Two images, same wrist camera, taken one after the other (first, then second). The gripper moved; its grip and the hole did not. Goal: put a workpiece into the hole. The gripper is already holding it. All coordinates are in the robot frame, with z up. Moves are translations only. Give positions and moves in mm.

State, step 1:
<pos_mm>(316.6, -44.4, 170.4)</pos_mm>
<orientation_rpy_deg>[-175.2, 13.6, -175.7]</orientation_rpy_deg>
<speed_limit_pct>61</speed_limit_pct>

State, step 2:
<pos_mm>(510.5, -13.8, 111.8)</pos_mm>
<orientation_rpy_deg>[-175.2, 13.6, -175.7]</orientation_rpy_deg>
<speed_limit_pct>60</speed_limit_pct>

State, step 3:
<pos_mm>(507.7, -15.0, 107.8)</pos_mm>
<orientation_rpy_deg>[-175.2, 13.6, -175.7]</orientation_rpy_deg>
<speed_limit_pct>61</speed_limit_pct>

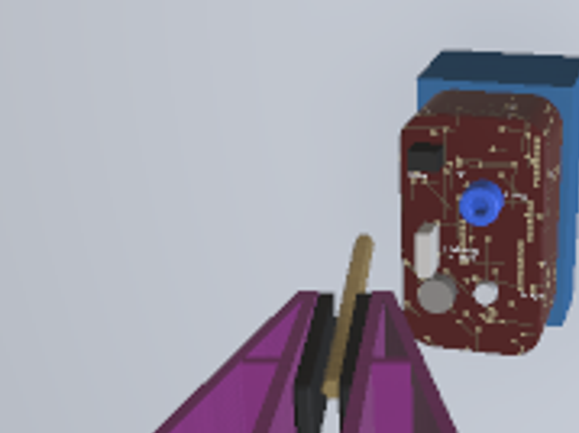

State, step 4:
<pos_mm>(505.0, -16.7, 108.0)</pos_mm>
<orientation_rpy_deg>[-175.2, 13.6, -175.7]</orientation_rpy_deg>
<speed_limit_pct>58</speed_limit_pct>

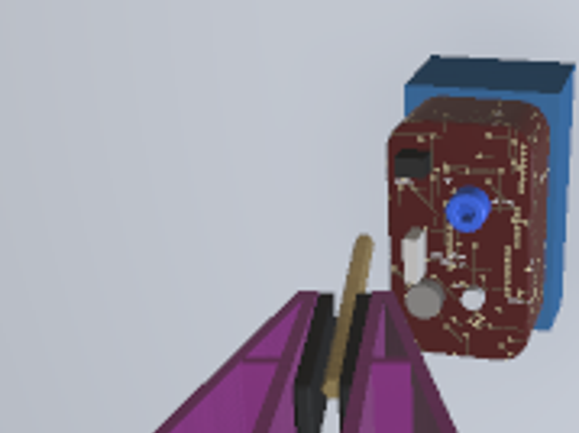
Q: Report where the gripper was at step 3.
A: (507.7, -15.0, 107.8)

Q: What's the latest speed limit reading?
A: 58%

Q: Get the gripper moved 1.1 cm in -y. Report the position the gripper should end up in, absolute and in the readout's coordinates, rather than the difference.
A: (505.0, -27.7, 108.0)
